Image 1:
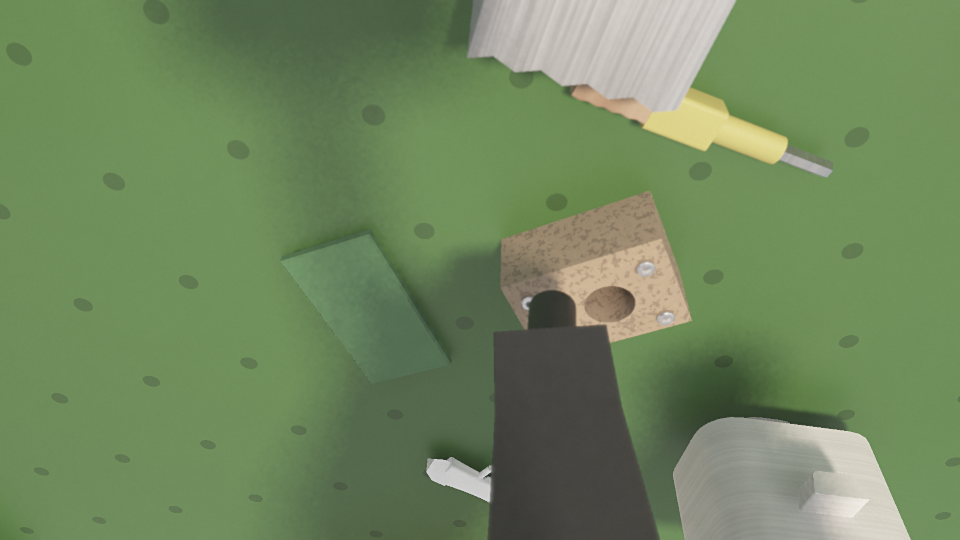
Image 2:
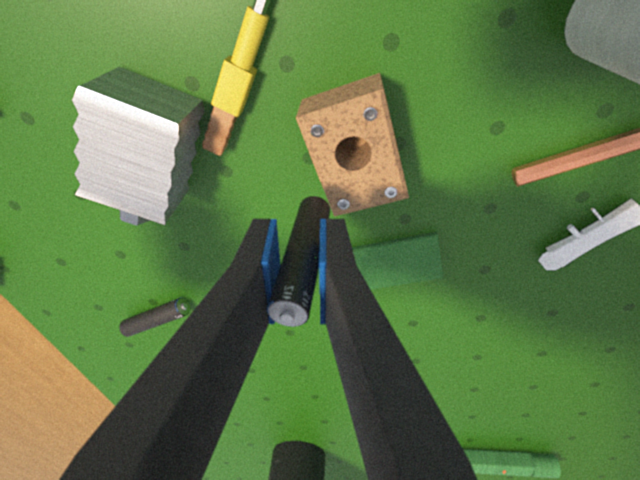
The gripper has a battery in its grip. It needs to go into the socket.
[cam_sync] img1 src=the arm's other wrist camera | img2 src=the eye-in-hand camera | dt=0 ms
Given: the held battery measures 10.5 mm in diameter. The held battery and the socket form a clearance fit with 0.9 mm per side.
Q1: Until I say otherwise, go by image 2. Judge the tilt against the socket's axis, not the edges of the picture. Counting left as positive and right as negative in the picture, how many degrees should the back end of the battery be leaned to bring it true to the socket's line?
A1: -4°
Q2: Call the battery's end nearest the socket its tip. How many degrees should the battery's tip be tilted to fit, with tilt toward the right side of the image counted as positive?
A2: -4°
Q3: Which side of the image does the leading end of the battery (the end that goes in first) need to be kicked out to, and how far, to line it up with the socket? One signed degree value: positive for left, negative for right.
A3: 4°
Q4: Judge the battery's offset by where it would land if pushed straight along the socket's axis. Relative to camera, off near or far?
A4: Far
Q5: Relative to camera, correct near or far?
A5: Near
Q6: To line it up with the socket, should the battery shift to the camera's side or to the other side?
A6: the camera's side
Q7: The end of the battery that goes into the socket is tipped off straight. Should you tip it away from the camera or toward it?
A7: away
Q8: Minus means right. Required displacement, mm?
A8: -11.1 mm
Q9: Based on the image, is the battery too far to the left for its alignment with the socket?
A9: Yes
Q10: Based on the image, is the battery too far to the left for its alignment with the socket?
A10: Yes
